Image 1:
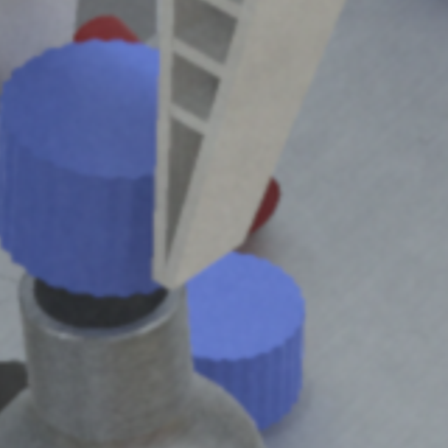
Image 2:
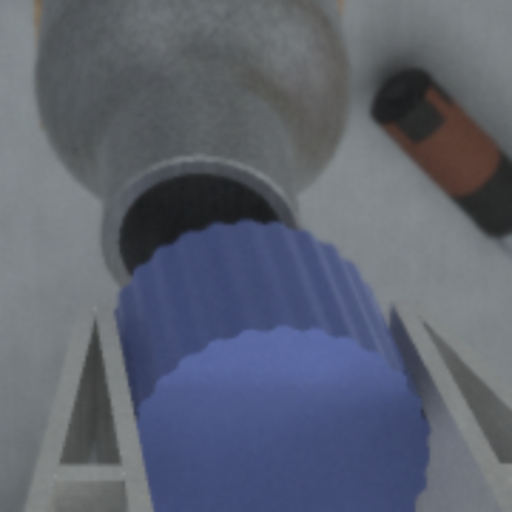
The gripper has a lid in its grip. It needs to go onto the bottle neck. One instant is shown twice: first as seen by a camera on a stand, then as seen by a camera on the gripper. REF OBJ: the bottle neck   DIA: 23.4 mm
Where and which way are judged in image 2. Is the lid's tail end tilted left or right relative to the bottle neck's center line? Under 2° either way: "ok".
right
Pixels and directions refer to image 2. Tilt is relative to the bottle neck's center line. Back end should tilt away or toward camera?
away
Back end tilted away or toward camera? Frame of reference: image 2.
toward
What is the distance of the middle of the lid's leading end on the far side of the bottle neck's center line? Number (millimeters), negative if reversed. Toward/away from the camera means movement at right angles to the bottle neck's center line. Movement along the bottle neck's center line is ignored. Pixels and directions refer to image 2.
2.9
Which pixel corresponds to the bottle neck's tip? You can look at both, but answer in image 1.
[101, 285]
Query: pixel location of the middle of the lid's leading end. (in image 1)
[104, 225]
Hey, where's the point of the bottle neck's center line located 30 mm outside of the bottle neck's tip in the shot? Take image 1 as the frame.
[84, 109]
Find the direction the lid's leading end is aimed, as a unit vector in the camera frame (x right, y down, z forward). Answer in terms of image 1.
[-0.09, 0.72, 0.69]
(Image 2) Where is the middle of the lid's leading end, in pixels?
[243, 341]
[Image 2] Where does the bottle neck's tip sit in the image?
[201, 243]
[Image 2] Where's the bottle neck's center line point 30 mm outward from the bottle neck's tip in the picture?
[212, 422]
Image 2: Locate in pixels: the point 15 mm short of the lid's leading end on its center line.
[269, 429]
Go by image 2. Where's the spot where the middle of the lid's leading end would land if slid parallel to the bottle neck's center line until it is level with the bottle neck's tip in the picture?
[236, 263]
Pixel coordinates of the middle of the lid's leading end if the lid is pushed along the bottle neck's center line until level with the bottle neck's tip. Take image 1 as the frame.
[112, 305]
